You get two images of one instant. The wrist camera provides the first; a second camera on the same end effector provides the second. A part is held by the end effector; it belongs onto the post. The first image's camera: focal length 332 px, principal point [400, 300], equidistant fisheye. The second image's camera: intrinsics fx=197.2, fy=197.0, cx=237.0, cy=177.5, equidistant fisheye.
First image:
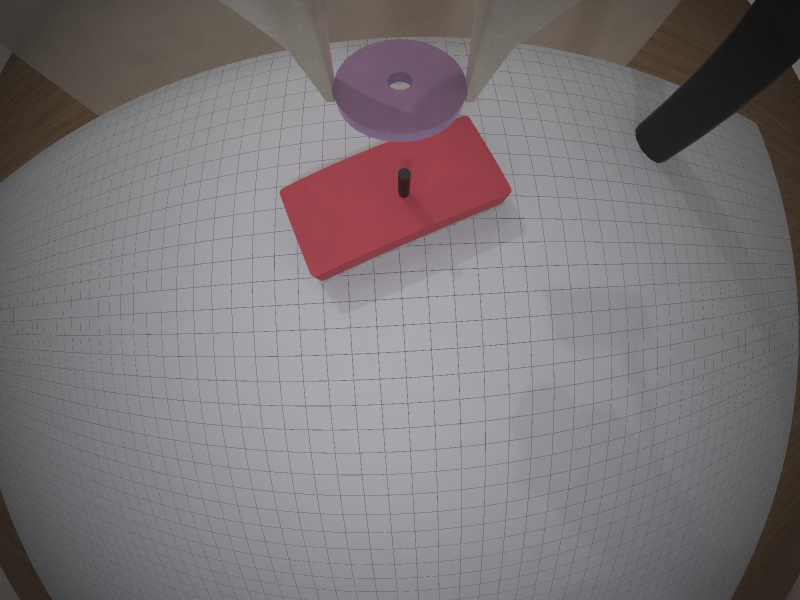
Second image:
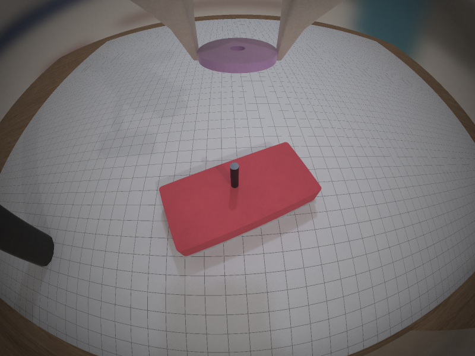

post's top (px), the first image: [404, 173]
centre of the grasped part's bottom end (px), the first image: [400, 90]
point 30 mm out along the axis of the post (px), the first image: [405, 148]
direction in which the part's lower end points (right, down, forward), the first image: [0.00, 0.06, 1.00]
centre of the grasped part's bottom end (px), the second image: [237, 56]
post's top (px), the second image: [234, 166]
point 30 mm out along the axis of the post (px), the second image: [233, 141]
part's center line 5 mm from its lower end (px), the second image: [237, 48]
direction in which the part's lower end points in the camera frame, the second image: [0.00, 0.54, 0.84]
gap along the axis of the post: 88.3 mm
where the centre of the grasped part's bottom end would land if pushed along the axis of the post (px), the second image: [237, 156]
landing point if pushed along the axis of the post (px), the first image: [400, 189]
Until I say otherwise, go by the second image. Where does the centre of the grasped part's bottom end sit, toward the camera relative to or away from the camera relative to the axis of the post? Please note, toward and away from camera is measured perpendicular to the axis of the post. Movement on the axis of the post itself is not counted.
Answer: away
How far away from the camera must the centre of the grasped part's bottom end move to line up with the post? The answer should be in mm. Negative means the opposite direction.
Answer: -10.1
